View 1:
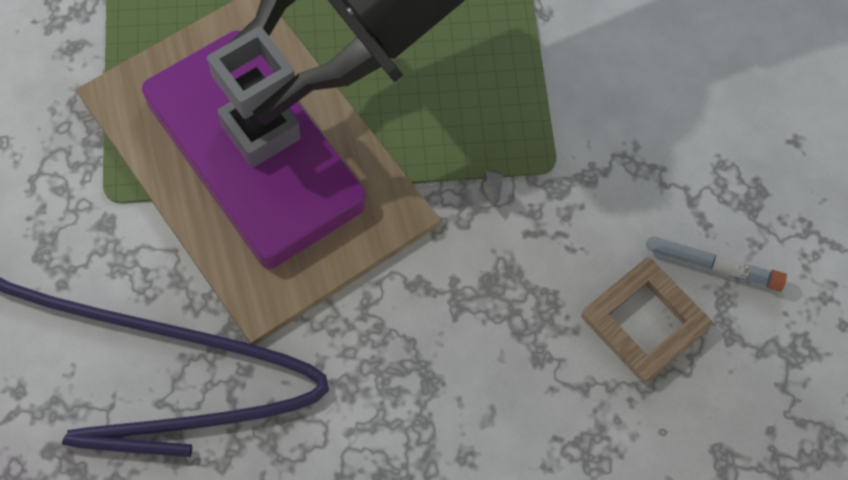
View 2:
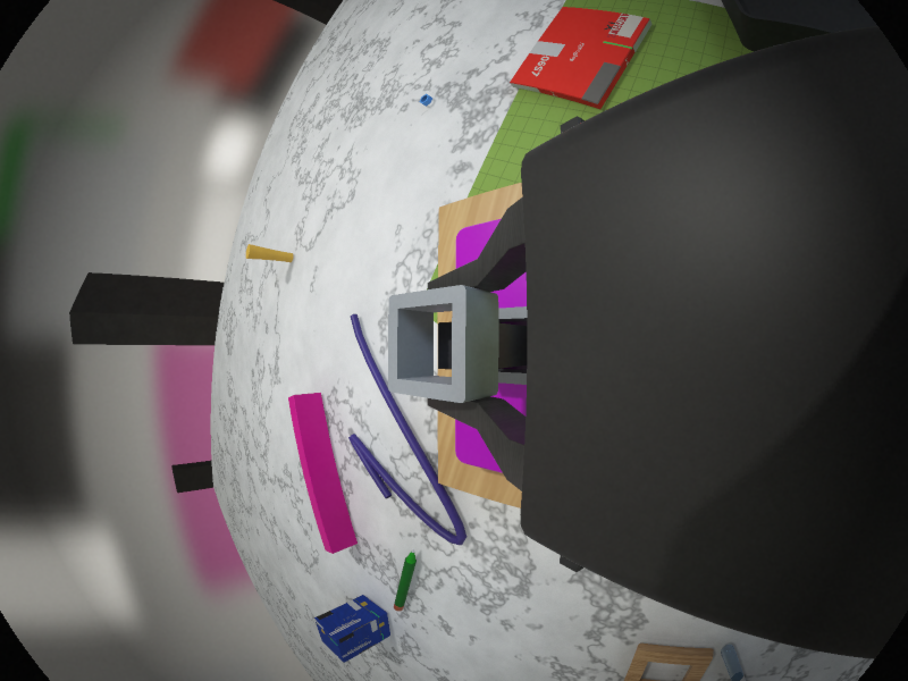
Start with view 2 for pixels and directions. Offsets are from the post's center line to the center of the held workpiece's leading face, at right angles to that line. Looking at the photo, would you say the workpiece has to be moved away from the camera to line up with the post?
Yes
